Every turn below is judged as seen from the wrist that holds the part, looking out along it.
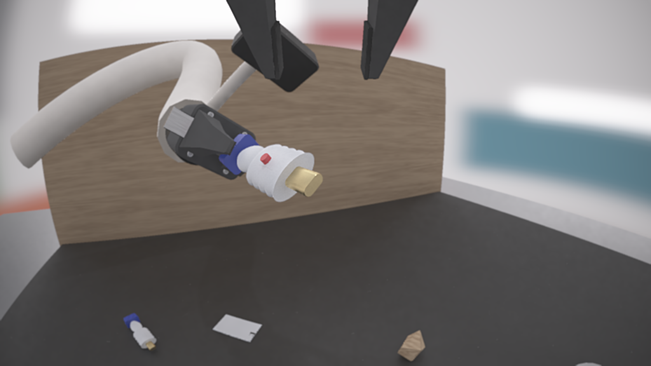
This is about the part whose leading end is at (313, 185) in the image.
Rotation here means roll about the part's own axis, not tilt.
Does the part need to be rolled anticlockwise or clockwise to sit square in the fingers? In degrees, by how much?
16° clockwise
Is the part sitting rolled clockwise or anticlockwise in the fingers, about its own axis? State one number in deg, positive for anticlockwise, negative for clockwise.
16
